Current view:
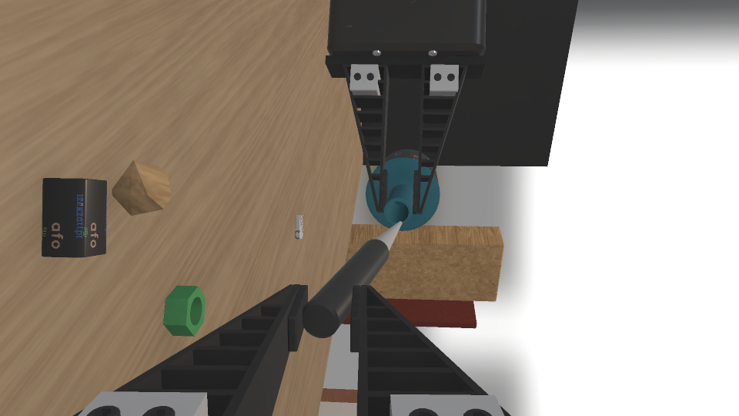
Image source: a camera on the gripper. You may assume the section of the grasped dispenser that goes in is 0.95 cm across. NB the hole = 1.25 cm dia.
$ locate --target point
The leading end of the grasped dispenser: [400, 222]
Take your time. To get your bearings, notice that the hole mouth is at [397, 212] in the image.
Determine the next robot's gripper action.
Tilt the grasped dispenser's tail end 8° to the right, pivoting on its leading end. Move the grasped dispenser 2.9 mm to the left. Then slide it straight in.
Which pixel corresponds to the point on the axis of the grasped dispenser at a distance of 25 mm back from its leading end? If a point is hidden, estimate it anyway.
[390, 234]
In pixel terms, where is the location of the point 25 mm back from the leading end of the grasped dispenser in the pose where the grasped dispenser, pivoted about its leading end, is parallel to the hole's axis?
[397, 234]
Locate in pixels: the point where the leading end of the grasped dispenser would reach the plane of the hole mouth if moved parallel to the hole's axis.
[402, 212]
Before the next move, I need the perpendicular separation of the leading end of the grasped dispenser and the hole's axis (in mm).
2.9
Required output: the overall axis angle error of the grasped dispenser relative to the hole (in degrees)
8
